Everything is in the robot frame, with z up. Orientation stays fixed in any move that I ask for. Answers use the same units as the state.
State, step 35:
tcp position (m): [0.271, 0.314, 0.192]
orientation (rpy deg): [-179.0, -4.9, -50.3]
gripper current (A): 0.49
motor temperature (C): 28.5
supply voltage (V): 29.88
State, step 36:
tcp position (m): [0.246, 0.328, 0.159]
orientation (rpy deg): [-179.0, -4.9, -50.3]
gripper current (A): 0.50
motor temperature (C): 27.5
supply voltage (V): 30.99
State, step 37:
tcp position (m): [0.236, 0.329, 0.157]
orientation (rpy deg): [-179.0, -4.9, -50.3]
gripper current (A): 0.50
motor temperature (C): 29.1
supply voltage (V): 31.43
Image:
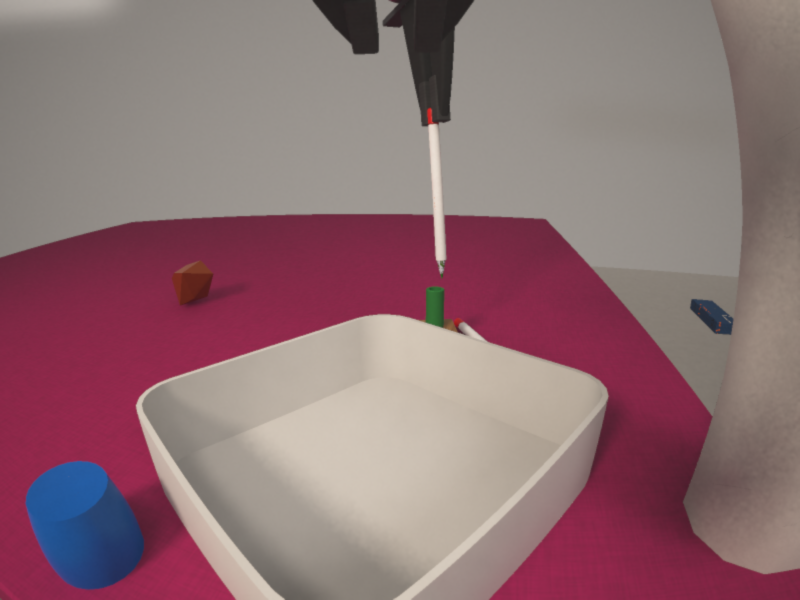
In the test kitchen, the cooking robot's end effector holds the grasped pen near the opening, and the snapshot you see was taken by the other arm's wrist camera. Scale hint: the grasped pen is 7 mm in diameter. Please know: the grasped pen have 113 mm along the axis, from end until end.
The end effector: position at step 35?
[0.271, 0.314, 0.192]

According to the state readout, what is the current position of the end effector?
[0.236, 0.329, 0.157]
